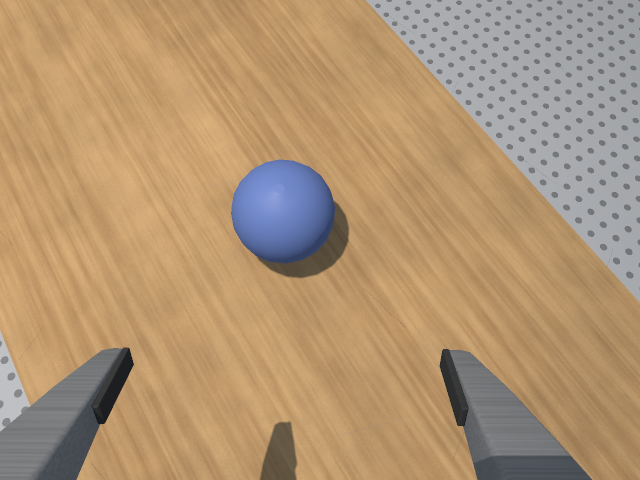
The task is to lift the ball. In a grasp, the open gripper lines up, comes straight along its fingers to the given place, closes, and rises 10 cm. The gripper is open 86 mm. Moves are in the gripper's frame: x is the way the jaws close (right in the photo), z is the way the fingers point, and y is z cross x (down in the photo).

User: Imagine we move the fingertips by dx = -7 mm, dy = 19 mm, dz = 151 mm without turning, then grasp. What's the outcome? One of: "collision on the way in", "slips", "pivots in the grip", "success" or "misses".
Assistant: success

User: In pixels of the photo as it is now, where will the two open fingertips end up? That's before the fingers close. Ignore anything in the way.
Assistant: (220, 195) and (366, 195)

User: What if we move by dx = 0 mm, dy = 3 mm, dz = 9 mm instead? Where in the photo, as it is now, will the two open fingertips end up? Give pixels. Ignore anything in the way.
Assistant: (145, 342) and (432, 344)

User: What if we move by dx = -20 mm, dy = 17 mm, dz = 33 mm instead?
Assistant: (120, 325) and (358, 326)

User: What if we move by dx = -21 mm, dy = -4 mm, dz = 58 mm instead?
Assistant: (130, 240) and (353, 241)

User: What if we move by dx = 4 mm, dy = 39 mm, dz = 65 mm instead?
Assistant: (212, 315) and (405, 316)

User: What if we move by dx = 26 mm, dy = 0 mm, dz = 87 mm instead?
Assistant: (262, 216) and (456, 216)

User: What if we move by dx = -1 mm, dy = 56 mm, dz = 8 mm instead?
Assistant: (170, 457) and (413, 458)

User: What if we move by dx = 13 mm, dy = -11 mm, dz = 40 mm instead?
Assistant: (204, 248) and (455, 249)

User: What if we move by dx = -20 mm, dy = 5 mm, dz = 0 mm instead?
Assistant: (67, 369) and (369, 370)
